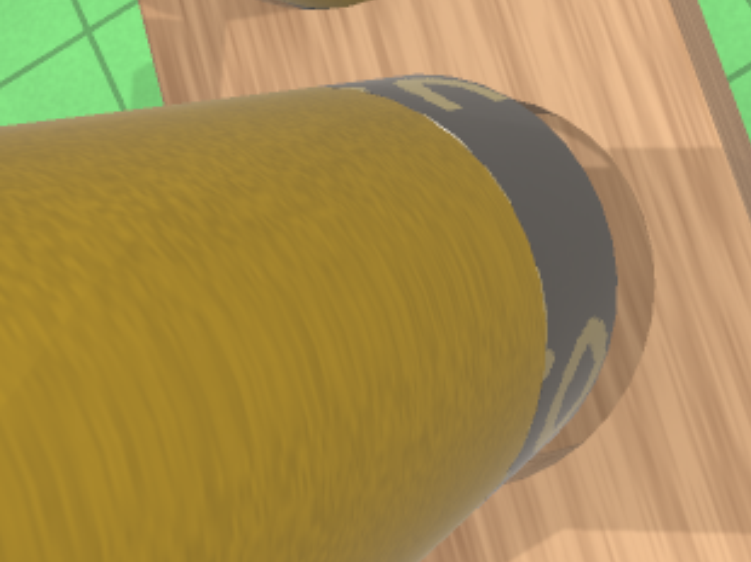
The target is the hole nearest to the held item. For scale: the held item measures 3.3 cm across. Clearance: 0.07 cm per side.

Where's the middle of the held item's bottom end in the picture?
[428, 275]
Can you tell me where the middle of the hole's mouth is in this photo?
[466, 286]
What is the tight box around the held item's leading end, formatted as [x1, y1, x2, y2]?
[251, 74, 618, 477]
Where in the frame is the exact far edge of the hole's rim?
[285, 306]
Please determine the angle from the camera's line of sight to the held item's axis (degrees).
32 deg
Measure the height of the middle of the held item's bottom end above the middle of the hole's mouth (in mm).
9.5 mm
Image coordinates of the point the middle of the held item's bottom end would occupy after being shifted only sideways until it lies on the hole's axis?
[422, 291]
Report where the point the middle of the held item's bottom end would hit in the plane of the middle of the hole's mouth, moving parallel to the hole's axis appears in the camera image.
[471, 271]
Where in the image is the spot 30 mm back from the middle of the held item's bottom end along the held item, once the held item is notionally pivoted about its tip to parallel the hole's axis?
[209, 296]
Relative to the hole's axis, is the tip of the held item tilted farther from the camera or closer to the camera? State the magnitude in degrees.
Closer, 7 deg
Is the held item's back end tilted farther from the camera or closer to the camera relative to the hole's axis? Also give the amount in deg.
Farther, 7 deg
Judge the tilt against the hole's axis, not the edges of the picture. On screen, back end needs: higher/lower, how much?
Higher, 10°
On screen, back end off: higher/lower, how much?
Lower, 10°
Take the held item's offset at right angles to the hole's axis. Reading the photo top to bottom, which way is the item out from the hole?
Toward the top
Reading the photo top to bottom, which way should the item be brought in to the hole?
Toward the bottom
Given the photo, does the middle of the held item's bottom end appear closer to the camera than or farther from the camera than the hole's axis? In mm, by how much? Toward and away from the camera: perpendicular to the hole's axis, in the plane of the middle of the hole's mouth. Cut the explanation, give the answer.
Closer, 0.5 mm
